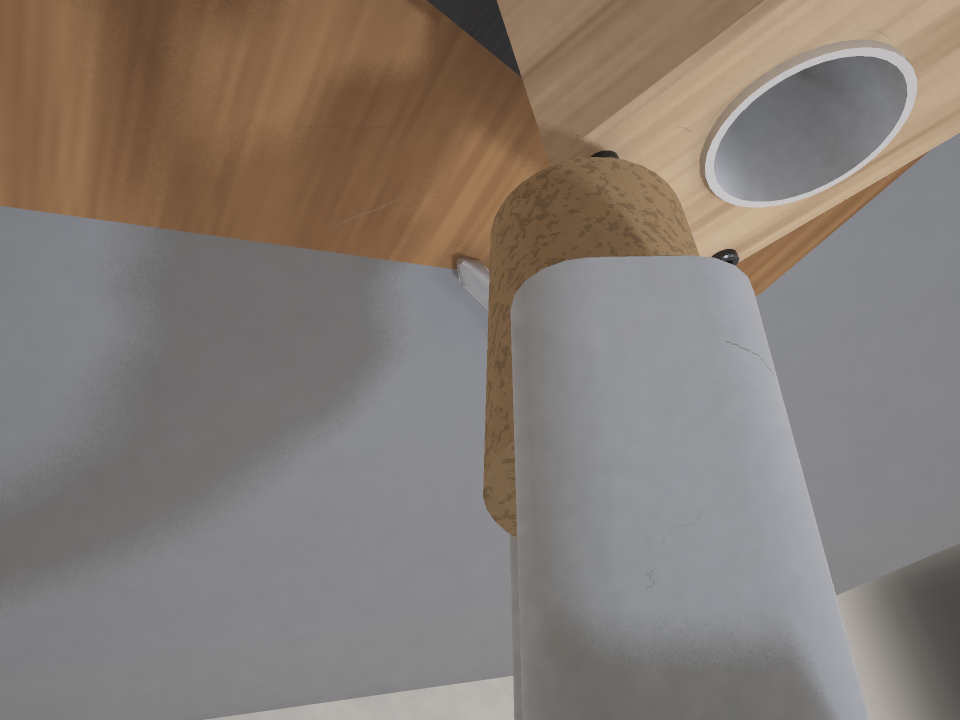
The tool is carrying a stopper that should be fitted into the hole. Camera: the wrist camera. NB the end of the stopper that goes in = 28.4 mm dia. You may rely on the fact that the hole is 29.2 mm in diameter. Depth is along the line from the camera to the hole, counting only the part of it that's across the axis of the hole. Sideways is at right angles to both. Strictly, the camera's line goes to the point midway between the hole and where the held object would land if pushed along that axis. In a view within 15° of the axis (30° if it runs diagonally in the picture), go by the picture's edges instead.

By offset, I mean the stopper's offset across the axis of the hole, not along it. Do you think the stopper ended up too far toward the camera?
Yes

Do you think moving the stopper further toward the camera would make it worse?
Yes

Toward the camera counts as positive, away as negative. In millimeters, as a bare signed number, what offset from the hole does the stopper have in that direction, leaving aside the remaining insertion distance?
19

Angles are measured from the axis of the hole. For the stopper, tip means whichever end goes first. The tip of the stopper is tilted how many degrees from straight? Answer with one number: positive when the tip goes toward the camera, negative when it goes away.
-15°

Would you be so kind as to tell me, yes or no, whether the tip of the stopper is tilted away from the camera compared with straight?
Yes

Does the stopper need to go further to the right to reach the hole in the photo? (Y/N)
Y

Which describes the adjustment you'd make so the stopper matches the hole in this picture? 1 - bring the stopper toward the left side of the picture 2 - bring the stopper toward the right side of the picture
2

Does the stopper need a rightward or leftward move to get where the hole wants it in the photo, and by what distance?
Rightward, 33 mm

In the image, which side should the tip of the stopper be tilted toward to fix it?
Left

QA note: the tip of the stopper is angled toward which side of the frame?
Right

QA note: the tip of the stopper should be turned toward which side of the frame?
Left
